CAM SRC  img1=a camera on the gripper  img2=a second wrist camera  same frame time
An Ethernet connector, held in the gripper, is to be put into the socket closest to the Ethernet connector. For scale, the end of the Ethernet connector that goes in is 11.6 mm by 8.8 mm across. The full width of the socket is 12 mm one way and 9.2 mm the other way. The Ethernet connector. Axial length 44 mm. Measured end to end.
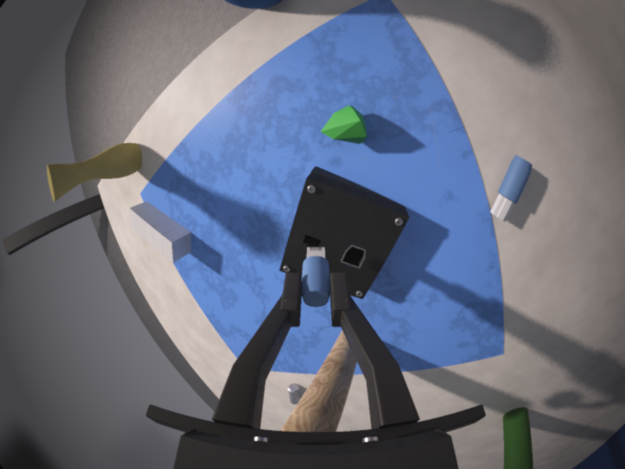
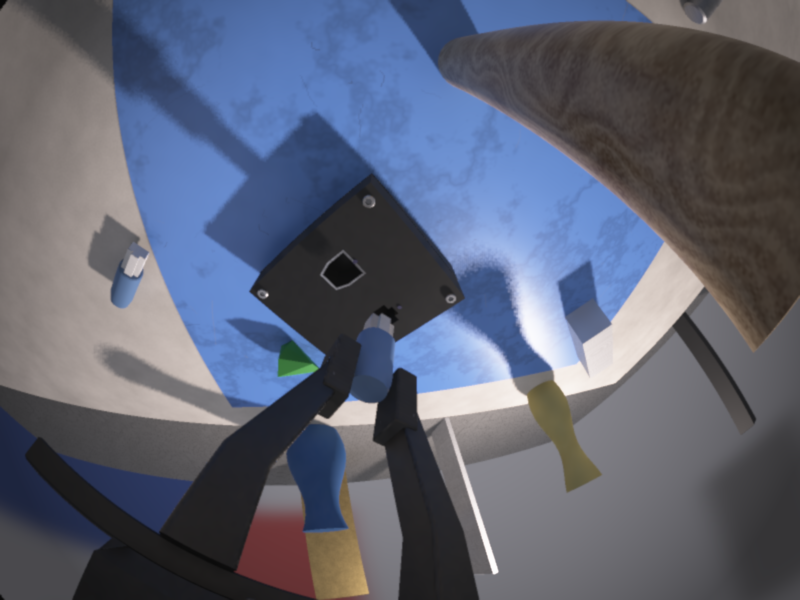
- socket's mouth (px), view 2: (386,316)
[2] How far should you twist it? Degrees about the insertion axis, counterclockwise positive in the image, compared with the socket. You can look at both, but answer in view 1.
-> -17
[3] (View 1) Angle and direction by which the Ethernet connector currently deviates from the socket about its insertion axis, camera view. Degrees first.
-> 17° counterclockwise
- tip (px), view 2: (379,324)
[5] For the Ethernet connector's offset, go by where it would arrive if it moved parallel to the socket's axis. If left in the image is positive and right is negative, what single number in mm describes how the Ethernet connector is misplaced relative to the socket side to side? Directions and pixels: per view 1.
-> -4.7 mm
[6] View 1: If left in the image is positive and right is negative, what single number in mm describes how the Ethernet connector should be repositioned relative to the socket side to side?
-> +4.7 mm
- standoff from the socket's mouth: 10.6 mm
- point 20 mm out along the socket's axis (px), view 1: (306,256)
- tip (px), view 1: (315,251)
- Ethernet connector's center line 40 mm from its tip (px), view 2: (368,381)
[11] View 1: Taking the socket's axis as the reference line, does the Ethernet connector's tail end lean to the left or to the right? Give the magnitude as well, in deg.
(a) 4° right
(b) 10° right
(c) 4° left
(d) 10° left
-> b
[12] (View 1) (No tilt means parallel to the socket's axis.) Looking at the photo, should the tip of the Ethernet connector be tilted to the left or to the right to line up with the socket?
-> To the right.
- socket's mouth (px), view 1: (311,241)
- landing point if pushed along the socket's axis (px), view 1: (318,243)
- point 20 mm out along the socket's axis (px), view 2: (387,343)
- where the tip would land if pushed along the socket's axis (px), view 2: (379,310)
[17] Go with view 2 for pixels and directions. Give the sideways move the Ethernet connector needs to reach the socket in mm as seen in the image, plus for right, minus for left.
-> +3.2 mm
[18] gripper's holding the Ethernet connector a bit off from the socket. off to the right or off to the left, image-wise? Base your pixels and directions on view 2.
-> to the left
